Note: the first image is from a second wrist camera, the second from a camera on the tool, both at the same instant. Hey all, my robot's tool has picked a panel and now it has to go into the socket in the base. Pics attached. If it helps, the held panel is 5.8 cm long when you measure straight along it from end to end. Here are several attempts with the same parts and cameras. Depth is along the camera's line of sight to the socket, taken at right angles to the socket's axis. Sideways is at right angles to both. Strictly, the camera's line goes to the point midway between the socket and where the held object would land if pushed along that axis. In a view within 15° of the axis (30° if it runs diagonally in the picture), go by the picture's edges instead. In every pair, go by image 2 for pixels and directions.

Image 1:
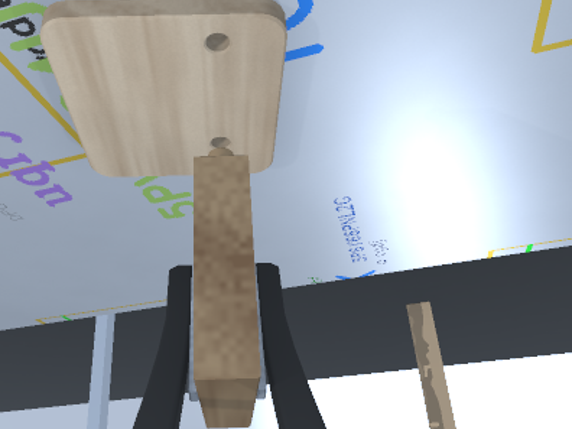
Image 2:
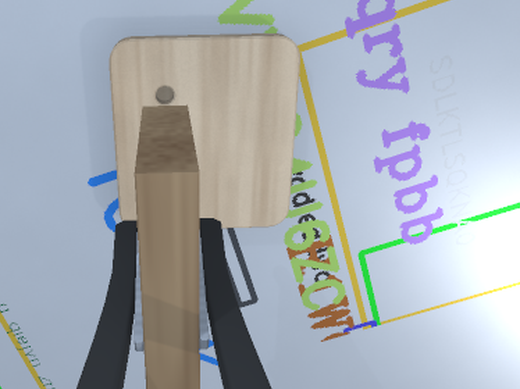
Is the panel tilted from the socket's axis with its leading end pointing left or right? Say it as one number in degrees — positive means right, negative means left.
0.0
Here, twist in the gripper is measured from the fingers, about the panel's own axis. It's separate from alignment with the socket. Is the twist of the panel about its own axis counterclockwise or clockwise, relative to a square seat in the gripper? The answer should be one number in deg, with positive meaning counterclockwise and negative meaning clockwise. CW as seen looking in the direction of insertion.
0.0
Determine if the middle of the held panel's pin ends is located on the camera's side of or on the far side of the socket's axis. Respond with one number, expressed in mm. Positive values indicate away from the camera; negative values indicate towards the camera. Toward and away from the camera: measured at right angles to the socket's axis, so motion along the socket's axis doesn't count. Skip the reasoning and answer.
0.0

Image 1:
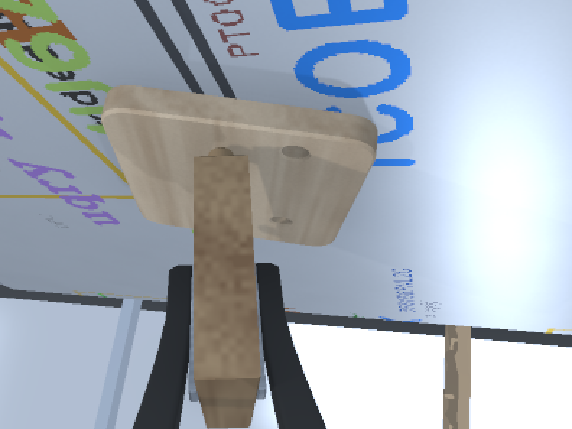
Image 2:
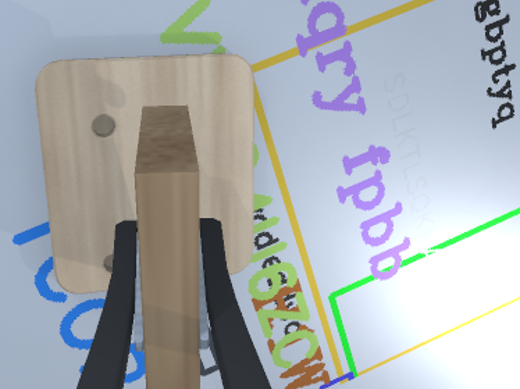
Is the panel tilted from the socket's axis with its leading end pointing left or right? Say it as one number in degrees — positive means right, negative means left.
12.8
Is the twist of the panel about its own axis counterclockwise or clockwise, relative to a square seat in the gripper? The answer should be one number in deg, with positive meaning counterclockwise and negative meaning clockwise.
0.0

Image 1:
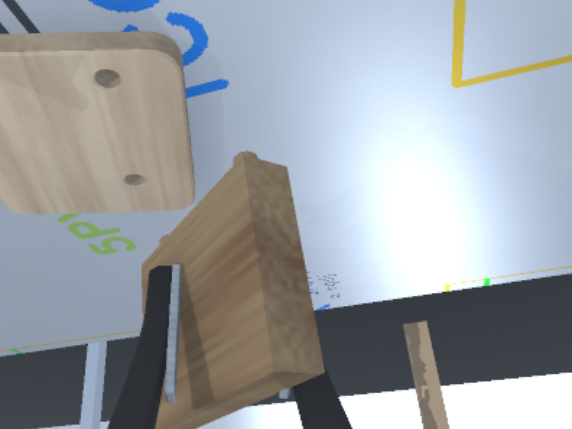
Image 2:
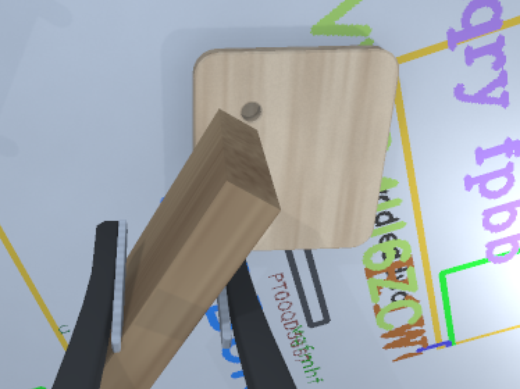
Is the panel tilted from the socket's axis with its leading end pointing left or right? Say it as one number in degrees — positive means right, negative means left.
3.8
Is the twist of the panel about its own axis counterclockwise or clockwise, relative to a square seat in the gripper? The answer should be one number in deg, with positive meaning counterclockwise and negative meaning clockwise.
-30.4
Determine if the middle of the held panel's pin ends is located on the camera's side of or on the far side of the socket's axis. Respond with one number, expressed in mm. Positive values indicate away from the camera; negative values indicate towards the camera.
-8.8
